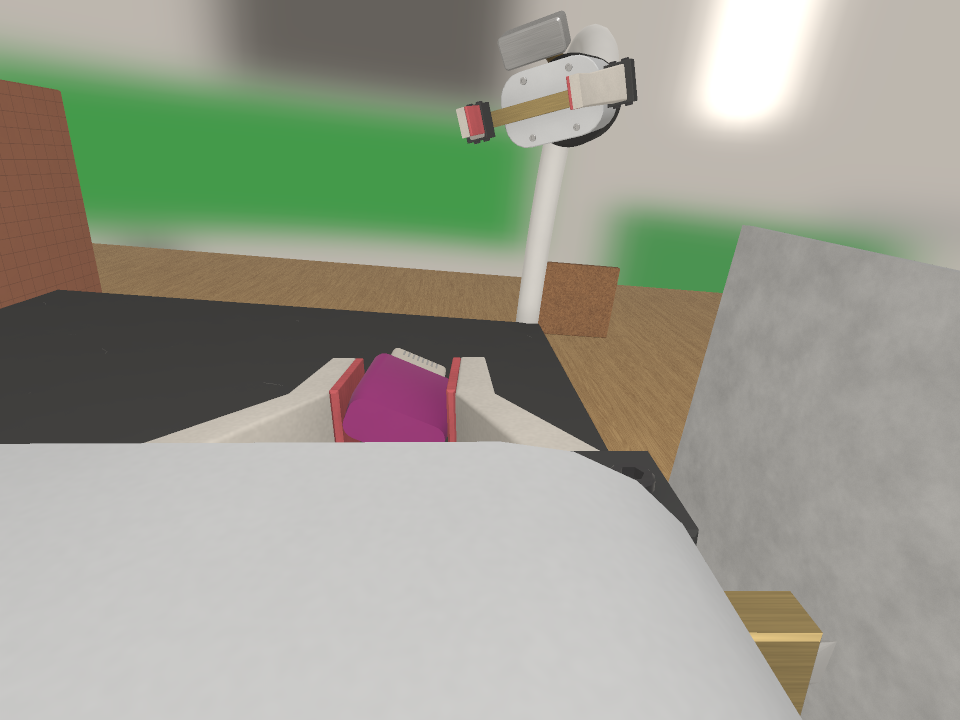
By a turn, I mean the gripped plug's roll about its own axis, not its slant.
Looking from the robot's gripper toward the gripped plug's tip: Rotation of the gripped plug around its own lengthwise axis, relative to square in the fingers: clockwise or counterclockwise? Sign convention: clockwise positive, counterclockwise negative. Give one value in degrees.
25
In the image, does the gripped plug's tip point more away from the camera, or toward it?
Away
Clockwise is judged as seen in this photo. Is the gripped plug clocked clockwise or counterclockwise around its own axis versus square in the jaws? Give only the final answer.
Clockwise
